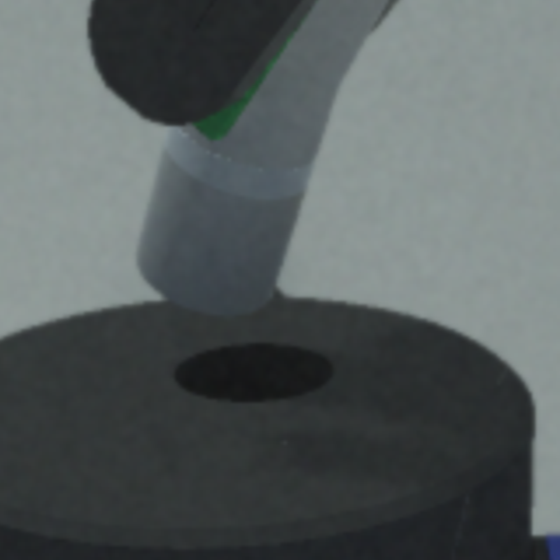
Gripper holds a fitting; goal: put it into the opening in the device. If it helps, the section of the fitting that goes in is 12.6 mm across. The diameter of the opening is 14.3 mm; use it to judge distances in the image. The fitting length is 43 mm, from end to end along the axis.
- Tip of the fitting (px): (204, 275)
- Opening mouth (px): (254, 371)
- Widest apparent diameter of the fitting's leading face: 136 px
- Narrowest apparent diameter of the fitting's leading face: 70 px
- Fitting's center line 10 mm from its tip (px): (232, 178)
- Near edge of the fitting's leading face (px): (200, 312)
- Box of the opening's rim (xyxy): [173, 343, 333, 401]
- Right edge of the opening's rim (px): (333, 368)
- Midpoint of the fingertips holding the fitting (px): (214, 64)
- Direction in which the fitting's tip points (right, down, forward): [-0.31, 0.73, 0.61]
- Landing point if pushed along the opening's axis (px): (209, 366)

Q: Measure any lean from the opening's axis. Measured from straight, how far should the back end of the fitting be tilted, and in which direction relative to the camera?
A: 14°, away from the camera

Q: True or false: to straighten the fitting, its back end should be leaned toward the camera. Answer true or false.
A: false

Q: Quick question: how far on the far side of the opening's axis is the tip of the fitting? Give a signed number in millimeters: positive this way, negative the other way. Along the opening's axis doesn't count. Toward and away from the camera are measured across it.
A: 1.8
